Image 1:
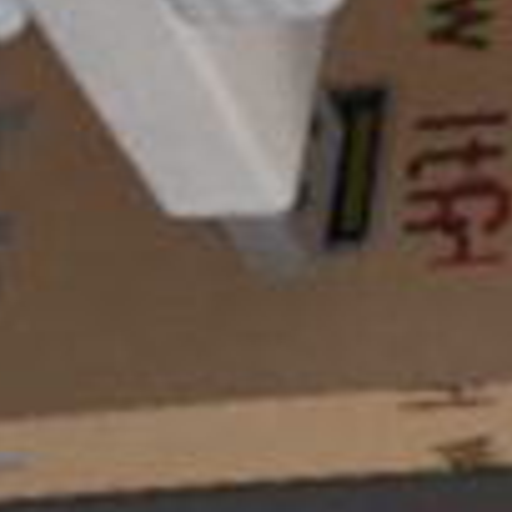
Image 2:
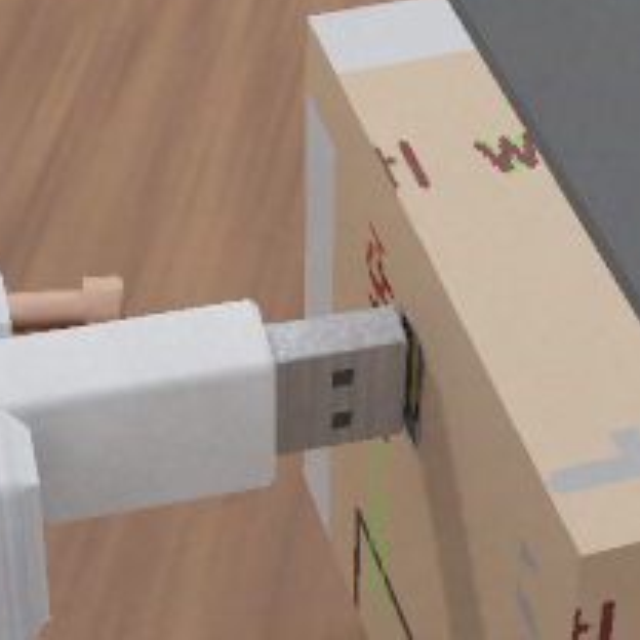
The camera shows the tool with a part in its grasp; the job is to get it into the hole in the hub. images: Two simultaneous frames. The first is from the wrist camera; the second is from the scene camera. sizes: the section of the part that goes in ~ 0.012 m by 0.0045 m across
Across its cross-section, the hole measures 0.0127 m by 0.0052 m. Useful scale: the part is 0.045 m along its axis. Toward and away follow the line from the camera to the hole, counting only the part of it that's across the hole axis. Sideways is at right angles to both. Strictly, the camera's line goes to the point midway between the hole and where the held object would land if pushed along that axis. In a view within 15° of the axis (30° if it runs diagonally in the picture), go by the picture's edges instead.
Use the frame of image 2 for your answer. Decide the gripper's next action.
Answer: Swing the part's rear end 2° toward the bottom of the picture and 2° to the near side, pivoting on its tip. Twist it 2° counterclockwise, as seen from its rear end. Move the part 1.2 mm toward the bottom of the picture and 4.2 mm to the far side. Then push it straight in.
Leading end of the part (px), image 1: (300,203)
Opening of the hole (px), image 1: (342,165)
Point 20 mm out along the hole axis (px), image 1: (242,6)
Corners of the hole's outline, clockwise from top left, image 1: (319,92), (387,85), (368,242), (297,248)
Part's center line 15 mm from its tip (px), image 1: (235,88)
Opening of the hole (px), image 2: (409,381)
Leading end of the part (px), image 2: (399,369)
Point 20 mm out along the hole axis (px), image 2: (192,428)
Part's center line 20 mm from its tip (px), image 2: (174,407)
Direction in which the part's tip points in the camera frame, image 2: [0.97, -0.12, 0.21]
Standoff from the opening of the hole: 1.8 mm
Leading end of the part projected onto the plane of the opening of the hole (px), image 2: (418,365)
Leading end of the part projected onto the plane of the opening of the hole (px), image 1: (309,216)
